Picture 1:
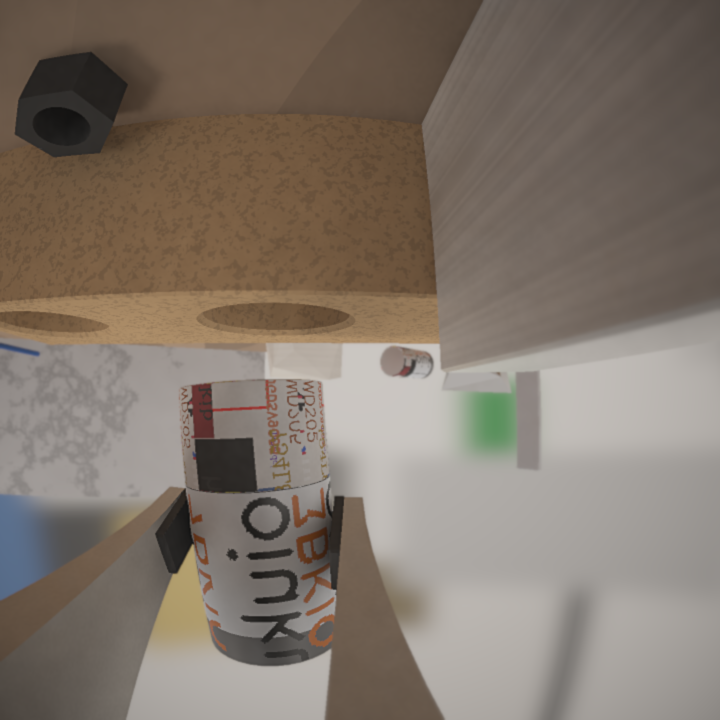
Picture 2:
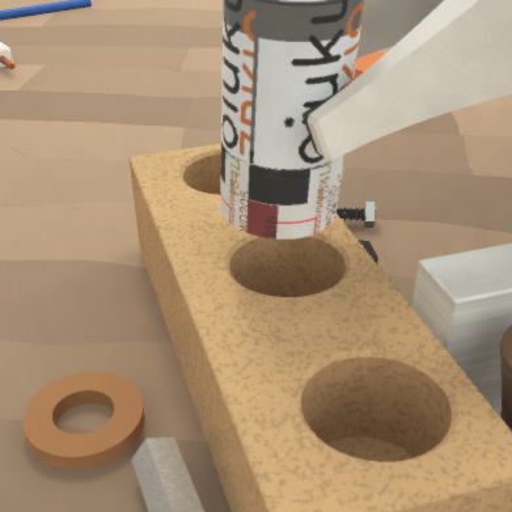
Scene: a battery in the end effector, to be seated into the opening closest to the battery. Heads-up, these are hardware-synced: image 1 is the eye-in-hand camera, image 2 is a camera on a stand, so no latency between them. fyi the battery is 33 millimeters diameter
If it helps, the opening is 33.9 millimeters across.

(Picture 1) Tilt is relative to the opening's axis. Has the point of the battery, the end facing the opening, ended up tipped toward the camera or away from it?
Away from it
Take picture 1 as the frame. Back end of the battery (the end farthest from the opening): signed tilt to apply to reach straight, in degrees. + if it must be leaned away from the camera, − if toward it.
2°
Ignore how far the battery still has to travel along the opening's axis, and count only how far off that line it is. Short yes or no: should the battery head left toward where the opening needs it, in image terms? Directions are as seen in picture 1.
No
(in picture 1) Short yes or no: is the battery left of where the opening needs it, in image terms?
Yes
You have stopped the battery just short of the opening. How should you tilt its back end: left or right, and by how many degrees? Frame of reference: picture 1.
Left, 3°
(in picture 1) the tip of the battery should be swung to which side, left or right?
right
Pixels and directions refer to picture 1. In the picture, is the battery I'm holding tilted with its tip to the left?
Yes
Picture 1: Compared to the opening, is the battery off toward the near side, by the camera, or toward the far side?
Toward the far side, 1.5 mm.
